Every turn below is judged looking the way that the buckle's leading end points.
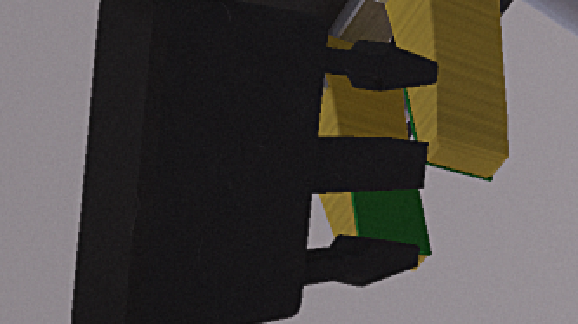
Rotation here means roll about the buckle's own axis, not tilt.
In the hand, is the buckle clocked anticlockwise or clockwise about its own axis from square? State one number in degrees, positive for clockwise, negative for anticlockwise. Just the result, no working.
6
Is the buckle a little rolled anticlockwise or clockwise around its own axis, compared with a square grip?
clockwise
